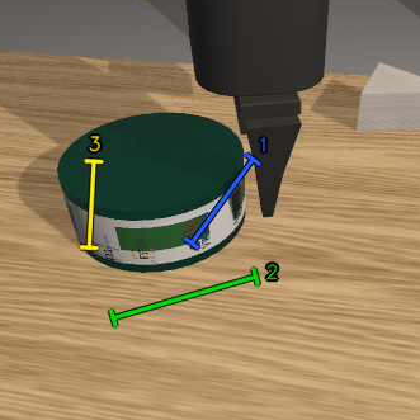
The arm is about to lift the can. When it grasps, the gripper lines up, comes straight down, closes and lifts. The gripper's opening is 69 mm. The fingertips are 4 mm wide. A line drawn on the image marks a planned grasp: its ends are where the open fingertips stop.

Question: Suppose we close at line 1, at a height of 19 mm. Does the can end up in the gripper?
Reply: No
